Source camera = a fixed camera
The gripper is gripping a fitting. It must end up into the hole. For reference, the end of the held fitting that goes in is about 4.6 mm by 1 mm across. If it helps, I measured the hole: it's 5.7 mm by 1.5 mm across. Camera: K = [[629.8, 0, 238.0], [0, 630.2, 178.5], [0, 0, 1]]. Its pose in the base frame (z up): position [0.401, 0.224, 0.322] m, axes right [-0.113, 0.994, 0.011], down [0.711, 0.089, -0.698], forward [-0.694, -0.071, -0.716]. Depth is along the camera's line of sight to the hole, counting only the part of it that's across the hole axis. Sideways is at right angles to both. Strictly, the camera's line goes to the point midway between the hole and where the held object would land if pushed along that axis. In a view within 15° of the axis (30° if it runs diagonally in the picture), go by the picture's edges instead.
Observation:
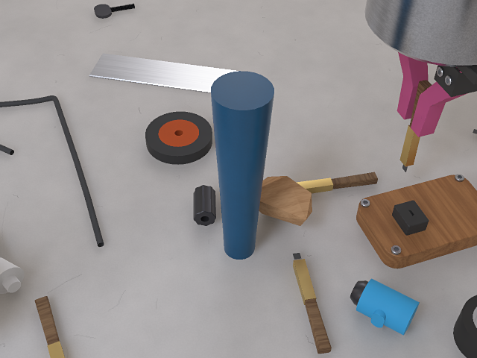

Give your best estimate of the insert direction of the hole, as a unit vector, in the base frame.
[0.00, 0.00, -1.00]
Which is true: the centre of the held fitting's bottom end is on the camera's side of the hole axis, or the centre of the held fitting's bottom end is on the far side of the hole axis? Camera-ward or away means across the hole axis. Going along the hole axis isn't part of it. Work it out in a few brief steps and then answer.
Tip at (404, 170), hole at (411, 212)
Gap along the axis ≈ 5.0 mm
Pushed straight in, it lands at (403, 175)
Its miss has a component of 33.5 px away from the camera
Scale that way ≈ 1.08 px/mm
Offset = 33.5 / 1.08 = 31.0 mm
=> far side
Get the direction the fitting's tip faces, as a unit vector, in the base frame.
[0.04, 0.01, -1.00]
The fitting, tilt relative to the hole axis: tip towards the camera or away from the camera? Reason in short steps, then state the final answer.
If it were straight, the fitting would be seen about 47° from end-on
It's seen about 49° from end-on
Its top leans 49 - 47 = 2° away from the camera, so its tip points towards the camera
=> towards
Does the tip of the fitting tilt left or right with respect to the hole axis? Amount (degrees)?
right, 1°
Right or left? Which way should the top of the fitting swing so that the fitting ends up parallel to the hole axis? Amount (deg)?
right, 1°
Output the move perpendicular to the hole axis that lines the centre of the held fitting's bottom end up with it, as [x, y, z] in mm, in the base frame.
[33.0, 3.1, 0.0]
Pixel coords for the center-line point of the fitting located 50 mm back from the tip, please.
(419, 109)
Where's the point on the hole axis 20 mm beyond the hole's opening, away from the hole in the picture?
(418, 191)
